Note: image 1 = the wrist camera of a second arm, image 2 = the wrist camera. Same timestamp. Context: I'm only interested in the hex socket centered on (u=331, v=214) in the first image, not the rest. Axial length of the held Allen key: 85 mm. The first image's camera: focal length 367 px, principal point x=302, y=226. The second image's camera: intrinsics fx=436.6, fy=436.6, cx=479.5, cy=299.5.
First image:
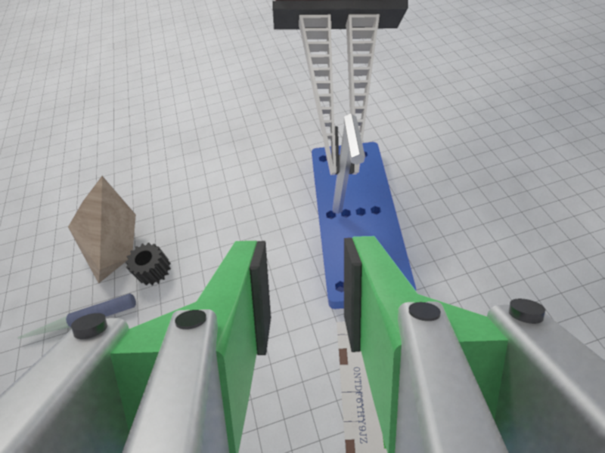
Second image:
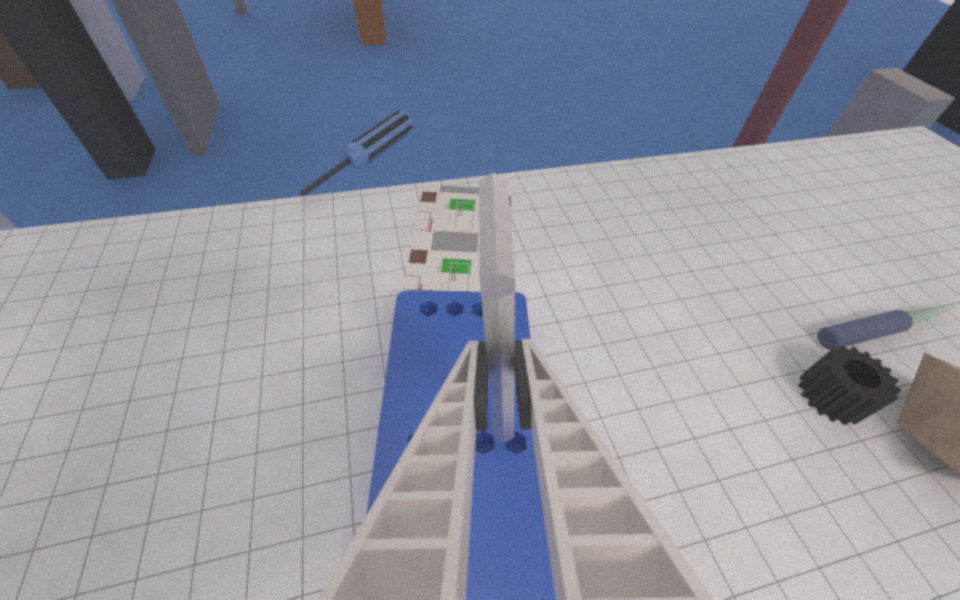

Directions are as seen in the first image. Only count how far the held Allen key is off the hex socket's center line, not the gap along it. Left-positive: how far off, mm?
-4.8 mm

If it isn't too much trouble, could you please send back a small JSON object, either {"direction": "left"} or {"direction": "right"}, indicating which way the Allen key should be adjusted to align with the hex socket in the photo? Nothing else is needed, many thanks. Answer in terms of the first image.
{"direction": "left"}

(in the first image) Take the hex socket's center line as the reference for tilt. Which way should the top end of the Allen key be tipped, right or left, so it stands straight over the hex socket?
It should be tipped left.

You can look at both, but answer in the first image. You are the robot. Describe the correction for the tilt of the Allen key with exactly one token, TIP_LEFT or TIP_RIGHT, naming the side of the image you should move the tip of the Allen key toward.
TIP_RIGHT

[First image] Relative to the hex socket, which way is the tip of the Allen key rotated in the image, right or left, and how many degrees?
Left, 5.7 degrees
